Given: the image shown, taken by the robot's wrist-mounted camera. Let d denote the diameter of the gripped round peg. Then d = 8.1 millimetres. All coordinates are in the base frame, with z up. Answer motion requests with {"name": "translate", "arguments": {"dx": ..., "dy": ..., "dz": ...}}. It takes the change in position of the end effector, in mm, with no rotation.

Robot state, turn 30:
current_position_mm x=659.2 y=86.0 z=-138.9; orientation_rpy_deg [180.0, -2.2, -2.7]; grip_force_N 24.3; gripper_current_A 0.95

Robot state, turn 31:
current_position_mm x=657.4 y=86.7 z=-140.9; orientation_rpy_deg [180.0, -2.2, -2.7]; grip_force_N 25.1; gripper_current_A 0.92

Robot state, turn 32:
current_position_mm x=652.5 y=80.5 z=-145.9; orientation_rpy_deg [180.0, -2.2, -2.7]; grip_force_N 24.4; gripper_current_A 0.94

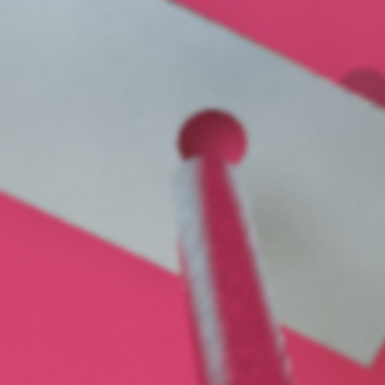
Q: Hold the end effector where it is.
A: {"name": "translate", "arguments": {"dx": 0.0, "dy": 0.0, "dz": 0.0}}
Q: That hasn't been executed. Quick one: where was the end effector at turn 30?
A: x=659.2 y=86.0 z=-138.9
